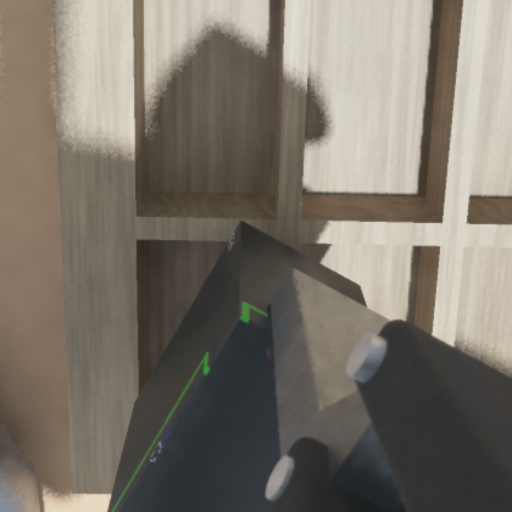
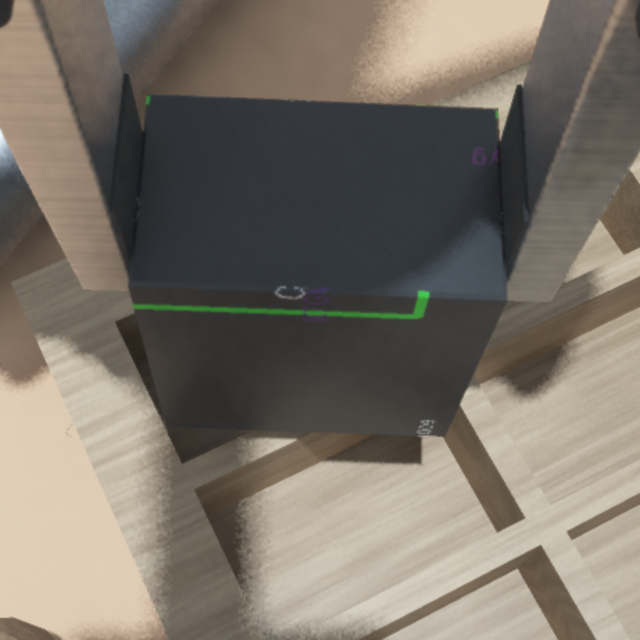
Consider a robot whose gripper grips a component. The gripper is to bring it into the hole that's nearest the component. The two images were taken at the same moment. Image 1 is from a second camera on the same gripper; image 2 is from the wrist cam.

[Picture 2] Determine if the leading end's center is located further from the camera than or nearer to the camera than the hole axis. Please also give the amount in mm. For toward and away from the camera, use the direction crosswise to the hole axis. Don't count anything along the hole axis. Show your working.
Picture 2: leading end at (308,354), hole at (270,335)
Picture 1: leading end at (244,344), hole at (205,345)
Let g be the gap along the axis, d the offset away from picture 2's camera, and s the offset to the right in picture 2
s ≈ 6.5 mm
In picture 2 it looks -3.7 mm out along the axis: 0.38 g + 0.92 d - 0.04 s = -3.7
In picture 1 it looks -1.1 mm out along the axis: 0.4 g - 0.33 d - 0.86 s = -1.1
Solving: g = 6.1 mm, d = -6.2 mm
Final answer: 6.2 mm nearer
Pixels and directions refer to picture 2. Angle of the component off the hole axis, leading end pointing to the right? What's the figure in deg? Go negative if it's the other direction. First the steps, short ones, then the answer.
Leading end at (308,354)
50 mm back along its center line: (319,207)
If it were straight, that would be at (312,211)
The difference has a component of 7.5 px to the right
At about 7.78 px/mm, that's 7.5 / 7.78 = 1.0 mm
Its tail end leans asin(1.0 / 50) = 1° that way, so its leading end points to the left
Final answer: -1
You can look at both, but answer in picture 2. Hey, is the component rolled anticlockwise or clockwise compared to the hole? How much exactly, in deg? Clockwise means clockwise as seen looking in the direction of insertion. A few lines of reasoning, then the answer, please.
Across its leading end, its midline runs from (175,350) to (440,359)
Matched to the hole, that would run from (187,410) to (423,302)
So it's rolled about 28° clockwise
Final answer: 28° clockwise
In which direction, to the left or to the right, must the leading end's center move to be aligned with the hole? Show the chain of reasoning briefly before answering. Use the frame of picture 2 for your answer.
Leading end at (308,354), hole at (270,335)
Gap along the axis ≈ 5.9 mm
Pushed straight in, it lands at (307,367)
Its miss has a component of 36.9 px to the right
Scale that way ≈ 5.7 px/mm
Offset = 36.9 / 5.7 = 6.5 mm
Final answer: left
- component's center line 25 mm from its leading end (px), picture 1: (244,395)
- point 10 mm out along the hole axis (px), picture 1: (203,365)
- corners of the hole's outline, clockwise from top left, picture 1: (136,239), (276,242), (269,444), (139,441)
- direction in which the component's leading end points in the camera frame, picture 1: [0.00, -0.31, 0.95]
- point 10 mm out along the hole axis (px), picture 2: (269,312)
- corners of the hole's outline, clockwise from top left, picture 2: (114,321), (351,217), (427,348), (182,464)
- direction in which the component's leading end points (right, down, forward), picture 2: [-0.04, 0.39, 0.92]
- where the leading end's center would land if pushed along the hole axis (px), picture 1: (244,333)
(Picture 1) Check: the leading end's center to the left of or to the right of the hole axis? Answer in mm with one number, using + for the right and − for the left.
+8.3
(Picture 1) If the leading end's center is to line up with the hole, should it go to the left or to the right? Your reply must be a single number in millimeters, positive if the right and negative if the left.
-8.3
